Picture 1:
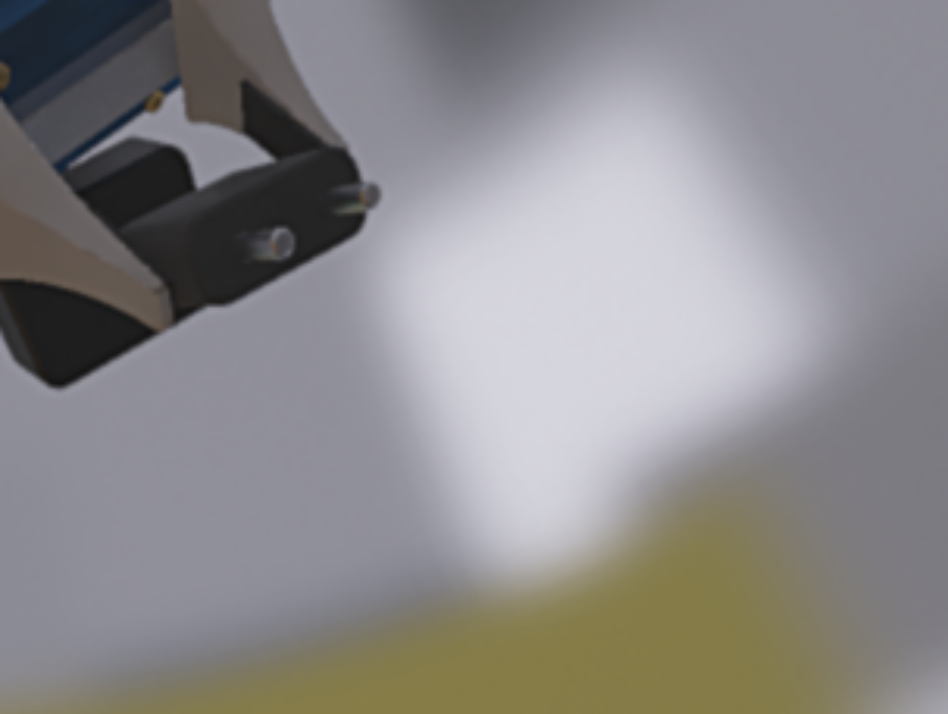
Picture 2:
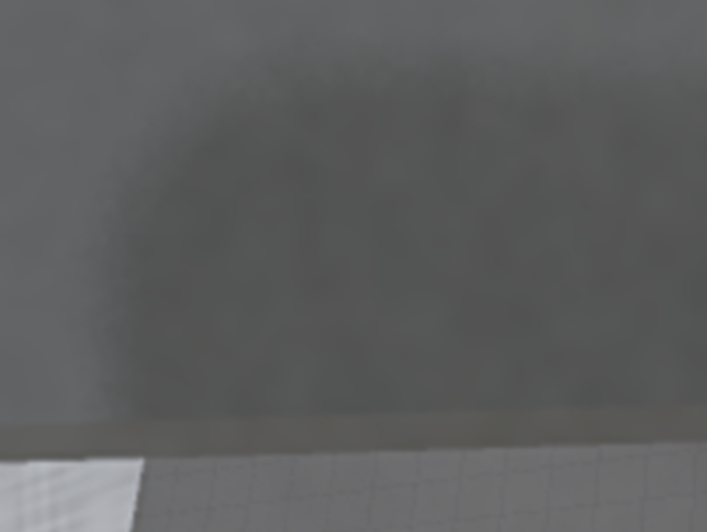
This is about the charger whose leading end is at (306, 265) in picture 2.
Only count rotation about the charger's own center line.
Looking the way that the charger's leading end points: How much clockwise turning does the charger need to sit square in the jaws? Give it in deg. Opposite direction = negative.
8
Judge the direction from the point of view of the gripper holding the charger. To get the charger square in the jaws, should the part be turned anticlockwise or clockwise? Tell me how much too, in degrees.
8° clockwise
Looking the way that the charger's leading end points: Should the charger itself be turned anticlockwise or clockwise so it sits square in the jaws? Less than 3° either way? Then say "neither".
clockwise
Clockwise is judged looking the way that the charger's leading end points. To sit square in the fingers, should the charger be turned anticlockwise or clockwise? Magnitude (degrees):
8° clockwise
